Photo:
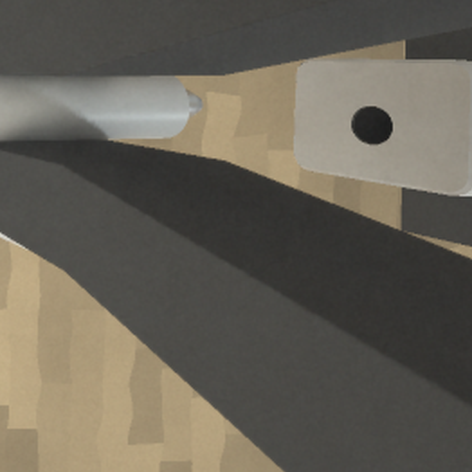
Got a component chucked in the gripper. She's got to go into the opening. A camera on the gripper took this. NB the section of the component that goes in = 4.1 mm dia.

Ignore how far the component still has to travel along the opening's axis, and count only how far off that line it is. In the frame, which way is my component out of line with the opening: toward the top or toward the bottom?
top
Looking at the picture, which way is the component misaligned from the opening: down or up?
Up
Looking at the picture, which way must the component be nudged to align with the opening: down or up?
Down
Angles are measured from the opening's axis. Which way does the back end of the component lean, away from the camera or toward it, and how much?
Toward the camera, 1.7 degrees.
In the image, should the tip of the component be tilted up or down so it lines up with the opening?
down
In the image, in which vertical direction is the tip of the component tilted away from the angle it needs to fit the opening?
Up
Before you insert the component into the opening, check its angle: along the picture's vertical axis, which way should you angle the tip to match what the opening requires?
Down
